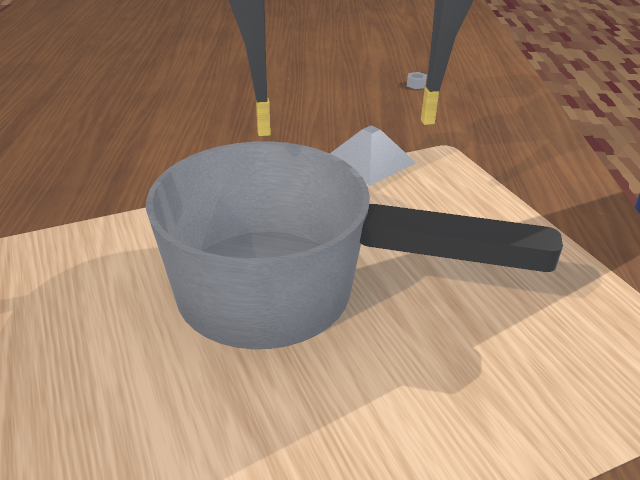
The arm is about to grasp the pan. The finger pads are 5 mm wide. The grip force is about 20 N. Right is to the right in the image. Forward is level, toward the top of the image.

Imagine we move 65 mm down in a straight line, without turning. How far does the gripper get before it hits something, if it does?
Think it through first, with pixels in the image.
Path of the gripper's tip: [347, 127] to [343, 215]
Height above the table: 85 mm to 20 mm
Nothing is in the way.
Answer: All the way
